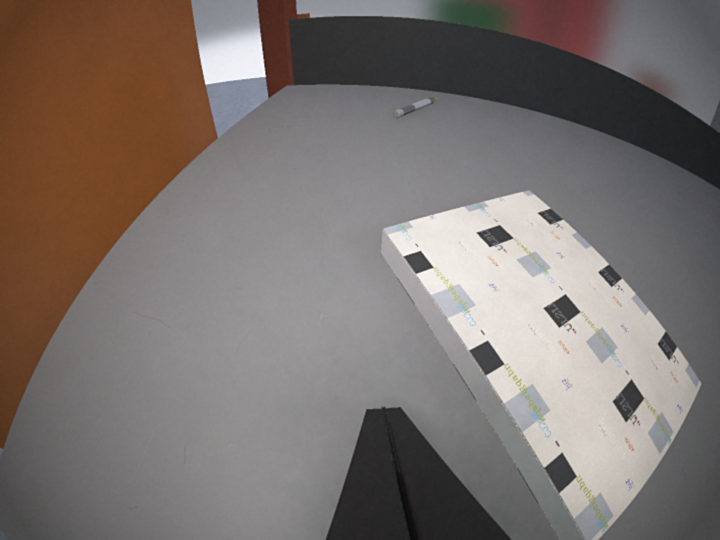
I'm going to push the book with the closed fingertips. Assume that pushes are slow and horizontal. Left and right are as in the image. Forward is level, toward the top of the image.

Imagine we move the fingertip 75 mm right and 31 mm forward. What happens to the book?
It slides along with almost no turn.
